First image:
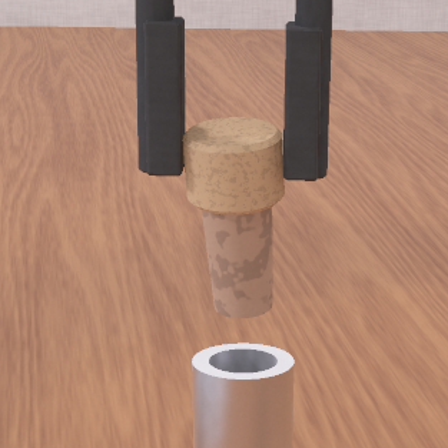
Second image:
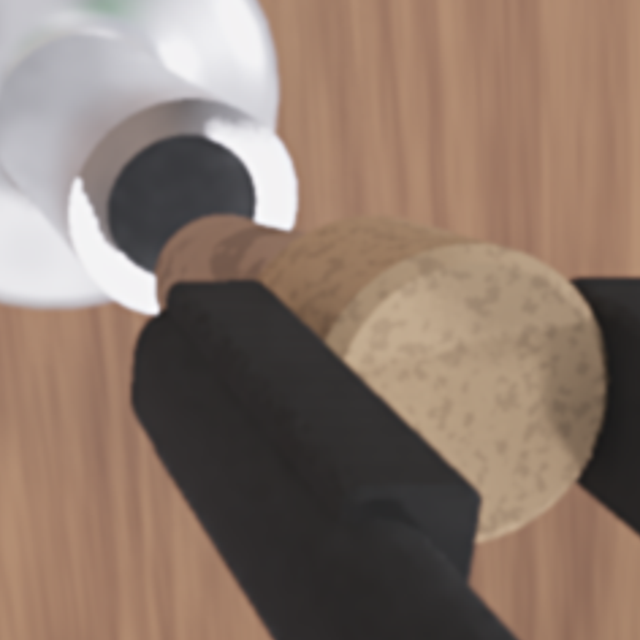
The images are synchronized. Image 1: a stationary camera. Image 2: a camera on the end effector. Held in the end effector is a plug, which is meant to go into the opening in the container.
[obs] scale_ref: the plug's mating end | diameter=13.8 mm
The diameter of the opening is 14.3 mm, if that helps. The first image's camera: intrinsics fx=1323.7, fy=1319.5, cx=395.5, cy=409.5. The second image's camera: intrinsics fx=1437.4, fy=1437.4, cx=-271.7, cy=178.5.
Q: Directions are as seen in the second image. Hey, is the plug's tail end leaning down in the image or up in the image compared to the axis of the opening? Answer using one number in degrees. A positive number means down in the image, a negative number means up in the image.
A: -8
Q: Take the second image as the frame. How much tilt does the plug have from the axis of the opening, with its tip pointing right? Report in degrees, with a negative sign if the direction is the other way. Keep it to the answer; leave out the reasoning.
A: -3
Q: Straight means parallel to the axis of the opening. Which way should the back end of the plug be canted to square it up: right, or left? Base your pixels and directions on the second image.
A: It should be canted left.
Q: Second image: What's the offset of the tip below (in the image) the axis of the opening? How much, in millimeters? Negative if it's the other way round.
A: 3.7
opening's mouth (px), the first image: (243, 360)
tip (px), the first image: (243, 305)
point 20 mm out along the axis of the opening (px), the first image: (243, 268)
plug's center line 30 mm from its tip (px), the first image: (234, 168)
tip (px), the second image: (220, 283)
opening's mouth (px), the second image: (182, 208)
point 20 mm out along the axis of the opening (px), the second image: (263, 276)
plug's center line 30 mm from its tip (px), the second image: (405, 370)
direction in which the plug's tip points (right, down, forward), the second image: [-0.07, -0.12, 0.99]
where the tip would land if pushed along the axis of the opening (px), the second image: (179, 245)
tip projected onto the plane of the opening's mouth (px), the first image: (243, 354)
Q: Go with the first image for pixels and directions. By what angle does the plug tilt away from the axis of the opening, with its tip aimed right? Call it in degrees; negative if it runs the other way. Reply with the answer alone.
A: 3
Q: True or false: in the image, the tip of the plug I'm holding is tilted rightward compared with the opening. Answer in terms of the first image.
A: True
